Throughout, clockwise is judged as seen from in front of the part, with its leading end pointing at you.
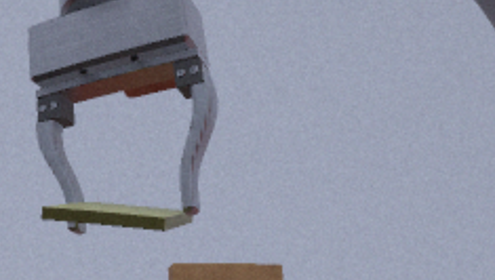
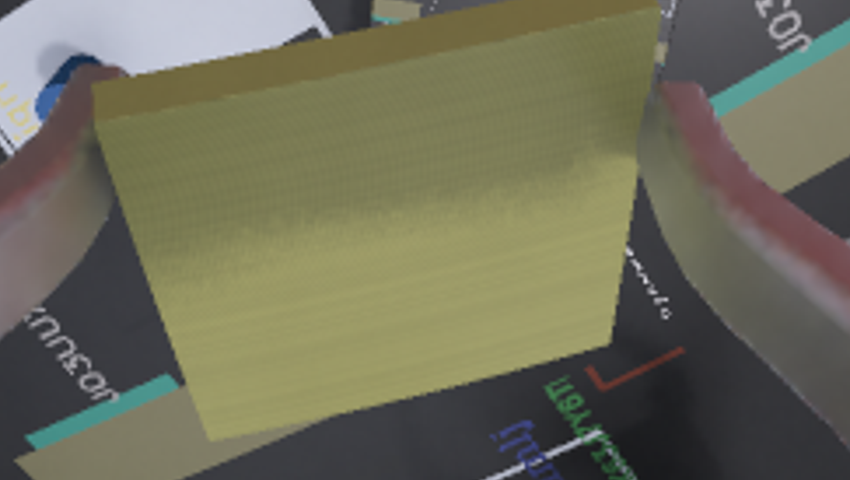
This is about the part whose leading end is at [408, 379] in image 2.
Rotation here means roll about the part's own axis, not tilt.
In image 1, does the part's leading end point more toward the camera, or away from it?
toward

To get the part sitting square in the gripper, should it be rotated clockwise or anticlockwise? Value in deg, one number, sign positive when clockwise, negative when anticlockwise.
-15

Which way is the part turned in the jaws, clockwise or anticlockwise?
clockwise
